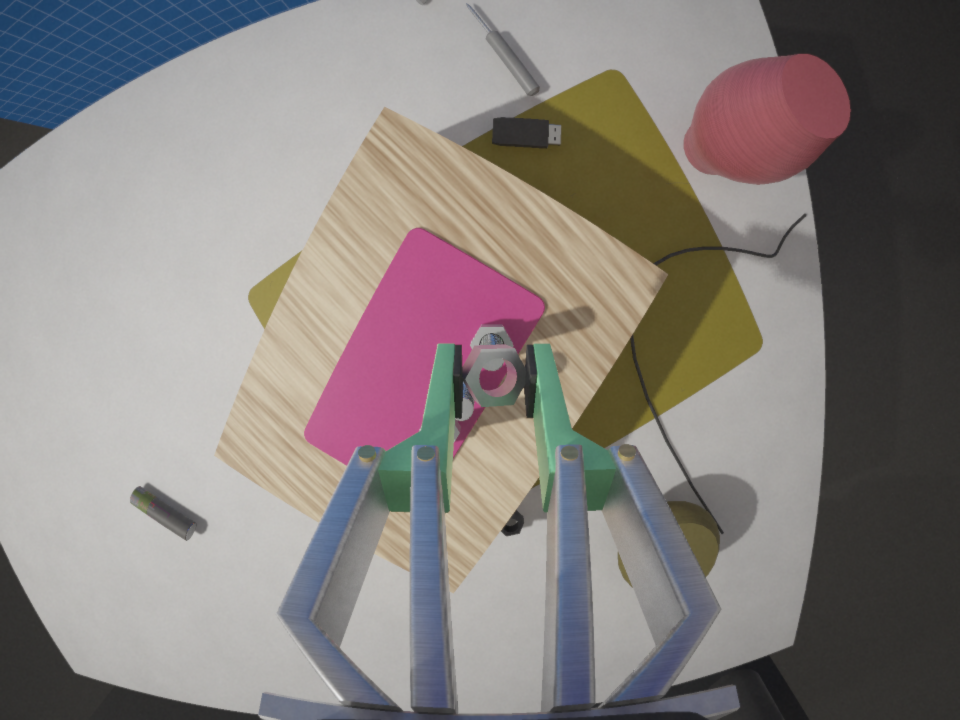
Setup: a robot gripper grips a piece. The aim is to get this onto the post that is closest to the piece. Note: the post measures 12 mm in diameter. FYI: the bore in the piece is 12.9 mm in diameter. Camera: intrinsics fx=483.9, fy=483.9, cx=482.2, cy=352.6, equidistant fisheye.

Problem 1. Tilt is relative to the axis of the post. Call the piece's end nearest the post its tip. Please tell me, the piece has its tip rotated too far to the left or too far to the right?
Too far to the left.
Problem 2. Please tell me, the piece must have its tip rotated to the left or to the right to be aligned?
To the right.
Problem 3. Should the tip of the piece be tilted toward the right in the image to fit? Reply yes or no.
yes
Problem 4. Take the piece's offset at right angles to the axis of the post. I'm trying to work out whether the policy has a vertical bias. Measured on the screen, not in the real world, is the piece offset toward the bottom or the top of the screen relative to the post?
Top
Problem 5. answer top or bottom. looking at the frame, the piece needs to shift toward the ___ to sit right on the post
bottom
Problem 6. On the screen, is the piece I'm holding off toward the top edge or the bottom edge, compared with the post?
top
